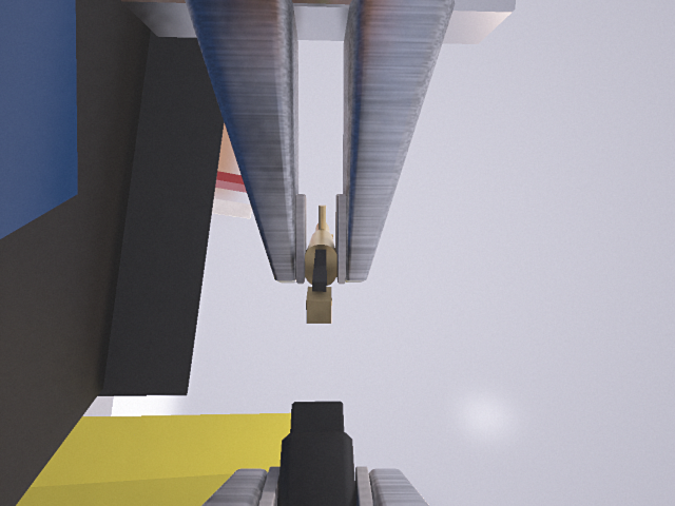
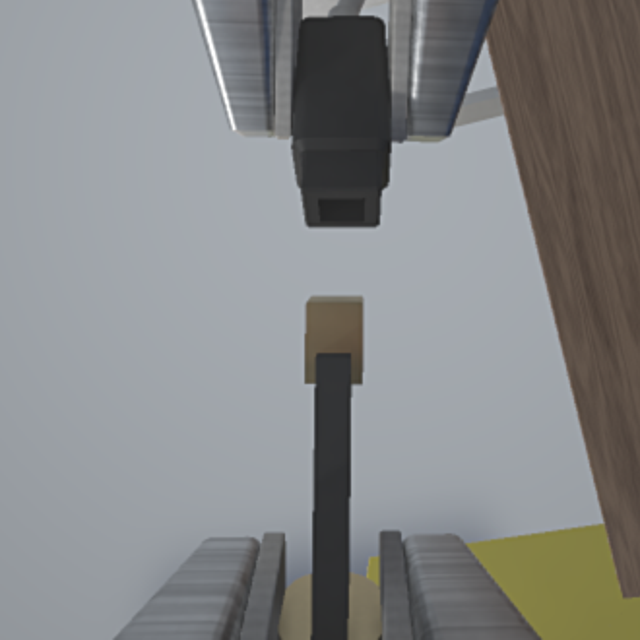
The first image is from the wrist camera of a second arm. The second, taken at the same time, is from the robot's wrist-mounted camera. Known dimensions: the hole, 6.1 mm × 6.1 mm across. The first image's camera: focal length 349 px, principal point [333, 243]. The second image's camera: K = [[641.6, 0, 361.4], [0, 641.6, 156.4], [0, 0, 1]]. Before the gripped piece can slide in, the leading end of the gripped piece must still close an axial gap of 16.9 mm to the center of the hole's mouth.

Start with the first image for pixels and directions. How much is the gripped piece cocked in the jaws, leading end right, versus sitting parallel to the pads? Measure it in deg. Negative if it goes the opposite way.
-1
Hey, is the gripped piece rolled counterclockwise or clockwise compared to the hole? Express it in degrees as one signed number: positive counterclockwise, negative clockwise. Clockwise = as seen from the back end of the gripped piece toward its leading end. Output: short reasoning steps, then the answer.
Across its leading end, its midline runs from [306, 312] to [331, 312]
Matched to the hole, that would run from [306, 312] to [331, 312]
So it's rolled about 0°
Final answer: 0
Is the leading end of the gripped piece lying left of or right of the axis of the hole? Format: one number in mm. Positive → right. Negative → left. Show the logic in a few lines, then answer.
Leading end at [318, 312], hole at [317, 409]
Gap along the axis ≈ 16.9 mm
Pushed straight in, it lands at [318, 388]
Its miss has a component of 1.3 px right
Scale that way ≈ 5.01 px/mm
Offset = 1.3 / 5.01 = 0.3 mm
Final answer: +0.3
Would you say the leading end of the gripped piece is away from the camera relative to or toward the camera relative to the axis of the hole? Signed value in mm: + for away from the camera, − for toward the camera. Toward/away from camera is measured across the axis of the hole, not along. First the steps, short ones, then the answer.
The first image: leading end at [318, 312], hole at [317, 409]
The second image: leading end at [335, 298], hole at [342, 210]
Let g be the gap along the axis, d the offset away from the first image's camera, and s the offset to the right in the first image
s ≈ 0.3 mm
In the first image it looks 19.5 mm out along the axis: 0.95 g - 0.33 d = 19.5
In the second image it looks 9.1 mm out along the axis: 0.86 g + 0.5 d + 0.02 s = 9.1
Solving: g = 16.8 mm, d = -10.7 mm
Final answer: -10.7
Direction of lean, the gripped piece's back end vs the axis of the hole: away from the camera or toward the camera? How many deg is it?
29 deg away
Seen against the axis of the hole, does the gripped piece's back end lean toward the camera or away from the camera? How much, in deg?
29 deg away
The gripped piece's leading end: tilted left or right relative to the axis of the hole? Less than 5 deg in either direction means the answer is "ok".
ok
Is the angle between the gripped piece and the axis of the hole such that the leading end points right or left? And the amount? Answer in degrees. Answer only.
1 deg left
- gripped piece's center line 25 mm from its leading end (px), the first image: [320, 271]
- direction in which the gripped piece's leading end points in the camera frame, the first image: [0.02, 0.28, -0.96]
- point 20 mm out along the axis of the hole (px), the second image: [341, 362]
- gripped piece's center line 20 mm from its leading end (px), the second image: [333, 502]
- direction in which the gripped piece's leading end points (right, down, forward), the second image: [0.01, -0.99, 0.11]
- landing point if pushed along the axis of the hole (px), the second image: [337, 163]
